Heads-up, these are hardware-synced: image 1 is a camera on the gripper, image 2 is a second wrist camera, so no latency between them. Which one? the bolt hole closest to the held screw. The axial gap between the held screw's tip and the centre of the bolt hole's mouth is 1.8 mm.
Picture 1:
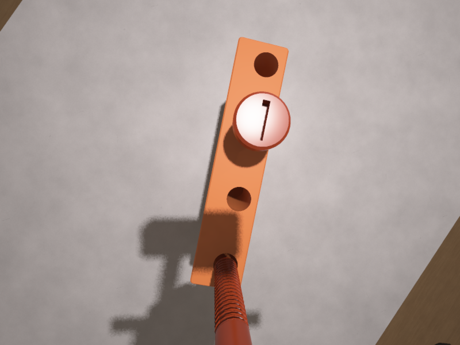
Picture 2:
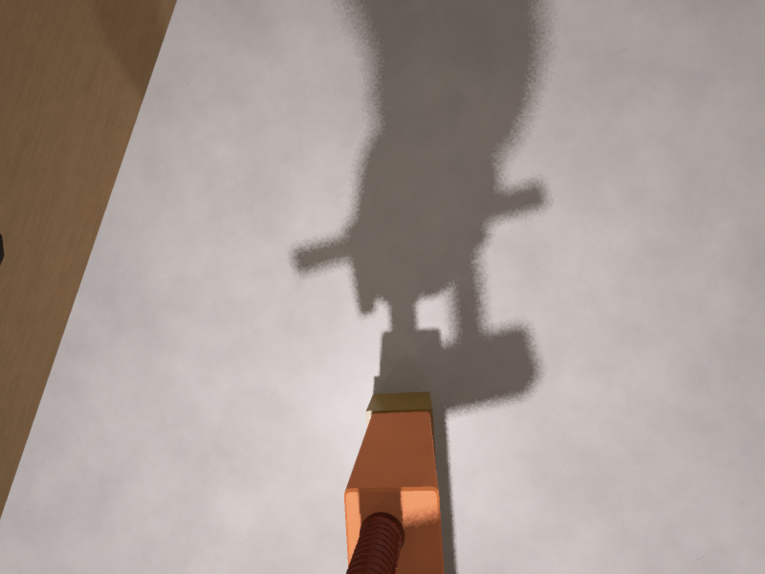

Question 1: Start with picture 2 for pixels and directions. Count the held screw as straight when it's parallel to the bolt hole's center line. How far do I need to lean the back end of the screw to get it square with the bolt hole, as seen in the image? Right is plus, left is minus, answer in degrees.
5°

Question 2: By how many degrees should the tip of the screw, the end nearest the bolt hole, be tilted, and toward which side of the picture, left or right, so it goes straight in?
5° to the left

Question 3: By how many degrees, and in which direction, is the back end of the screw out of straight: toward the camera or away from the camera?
3°, toward the camera

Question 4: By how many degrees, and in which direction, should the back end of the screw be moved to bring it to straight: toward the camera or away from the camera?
3°, away from the camera

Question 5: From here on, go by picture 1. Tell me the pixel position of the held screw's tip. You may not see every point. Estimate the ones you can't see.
[225, 267]

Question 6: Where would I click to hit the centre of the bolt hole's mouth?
[225, 265]

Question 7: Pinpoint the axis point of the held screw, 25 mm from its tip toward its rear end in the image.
[228, 294]

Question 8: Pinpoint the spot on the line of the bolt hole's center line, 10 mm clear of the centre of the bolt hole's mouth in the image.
[225, 273]

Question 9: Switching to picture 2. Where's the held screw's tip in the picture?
[381, 537]

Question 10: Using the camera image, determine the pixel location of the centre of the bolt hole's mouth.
[381, 535]

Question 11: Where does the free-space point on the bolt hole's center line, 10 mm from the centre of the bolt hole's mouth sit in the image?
[378, 557]

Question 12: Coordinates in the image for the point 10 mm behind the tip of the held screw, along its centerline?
[375, 558]

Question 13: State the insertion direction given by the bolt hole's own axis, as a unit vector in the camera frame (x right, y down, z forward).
[0.07, 0.02, 1.00]

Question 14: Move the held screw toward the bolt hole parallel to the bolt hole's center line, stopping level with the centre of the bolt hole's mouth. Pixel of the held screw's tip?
[381, 534]

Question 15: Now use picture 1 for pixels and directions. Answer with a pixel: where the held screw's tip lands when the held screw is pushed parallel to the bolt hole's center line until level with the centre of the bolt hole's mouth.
[225, 266]
